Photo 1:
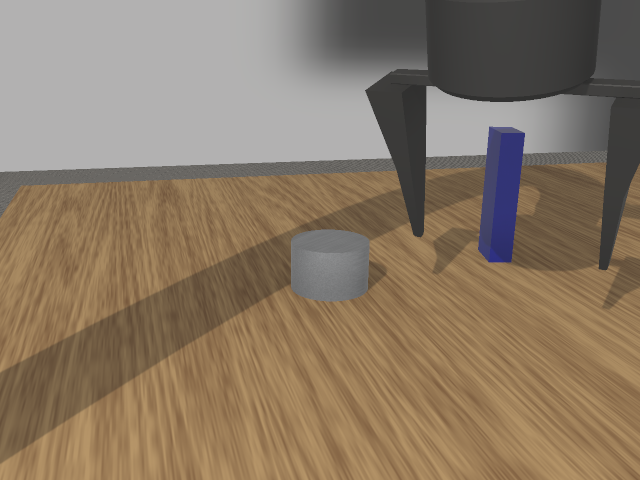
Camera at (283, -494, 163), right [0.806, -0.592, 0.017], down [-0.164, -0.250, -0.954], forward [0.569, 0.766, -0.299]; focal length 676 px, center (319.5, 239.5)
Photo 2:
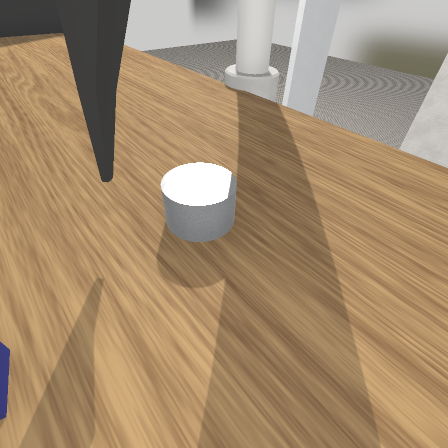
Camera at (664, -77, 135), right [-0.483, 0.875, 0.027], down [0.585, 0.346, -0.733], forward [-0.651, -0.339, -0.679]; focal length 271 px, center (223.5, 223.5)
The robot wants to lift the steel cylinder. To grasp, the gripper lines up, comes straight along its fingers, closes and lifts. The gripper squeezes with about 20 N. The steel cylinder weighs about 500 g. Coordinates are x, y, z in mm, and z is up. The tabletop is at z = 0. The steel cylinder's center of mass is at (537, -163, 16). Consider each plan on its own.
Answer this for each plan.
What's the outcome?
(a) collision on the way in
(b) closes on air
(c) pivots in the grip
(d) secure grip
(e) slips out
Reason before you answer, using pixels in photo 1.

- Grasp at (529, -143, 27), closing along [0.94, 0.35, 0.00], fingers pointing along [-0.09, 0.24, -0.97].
Open fingertips: (253, 263) and (343, 224)
Their height above the table: 27 mm
Way in: clear.
The fingers overlap it by 6 mm from their tips.
They meet a corner or a slope.
That's too steep for friction to hold.
Answer: e

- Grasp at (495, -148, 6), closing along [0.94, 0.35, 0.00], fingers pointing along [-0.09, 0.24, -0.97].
Open fingertips: (207, 311) and (309, 262)
Their height above the table: 6 mm
Way in: a finger hits the steel cylinder at (322, 229).
Answer: a

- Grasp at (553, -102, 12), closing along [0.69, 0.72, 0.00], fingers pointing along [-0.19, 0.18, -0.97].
Open fingertips: (284, 266) and (307, 223)
Their height above the table: 12 mm
Way in: a finger hits the steel cylinder at (294, 239).
Answer: a

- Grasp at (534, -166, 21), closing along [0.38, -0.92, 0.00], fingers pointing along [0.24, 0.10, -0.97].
Open fingertips: (262, 244) and (403, 274)
Their height above the table: 21 mm
Way in: clear.
The fingers overlap it by 12 mm from their tips.
Width at the pads: 49 mm
Once gripped, the pads press on it about 5° from head-on.
Weight: about 500 g
Center of mass: (329, 263)
The pads can hold that.
Answer: d

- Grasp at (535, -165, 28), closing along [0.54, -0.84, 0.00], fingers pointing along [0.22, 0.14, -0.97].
Open fingertips: (255, 238) and (408, 259)
Their height above the table: 28 mm
Way in: clear.
The fingers overlap it by 5 mm from their tips.
Width at the pads: 50 mm
Once gripped, the pads press on it head-on.
Weight: about 500 g
Center of mass: (329, 263)
The pads can hold that.
Answer: d

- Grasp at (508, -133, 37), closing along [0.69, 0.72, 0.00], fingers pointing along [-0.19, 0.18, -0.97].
Open fingertips: (249, 254) and (282, 208)
Their height above the table: 37 mm
Way in: clear.
Between the pads: nothing. They close 18 mm to the side of it.
Answer: b

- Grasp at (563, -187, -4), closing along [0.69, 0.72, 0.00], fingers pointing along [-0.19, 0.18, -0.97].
Open fingertips: (378, 328) and (385, 268)
Their height above the table: -4 mm
Way in: a finger hits the table at (383, 325).
Answer: a
